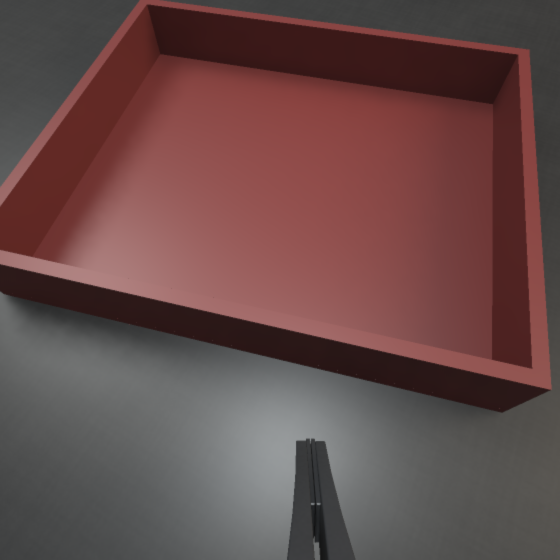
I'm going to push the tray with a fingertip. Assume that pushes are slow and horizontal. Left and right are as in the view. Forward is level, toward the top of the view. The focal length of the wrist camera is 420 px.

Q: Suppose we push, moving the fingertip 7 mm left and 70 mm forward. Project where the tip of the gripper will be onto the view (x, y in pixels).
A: (280, 222)

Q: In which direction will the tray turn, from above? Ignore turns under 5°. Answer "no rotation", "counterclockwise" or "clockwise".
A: no rotation
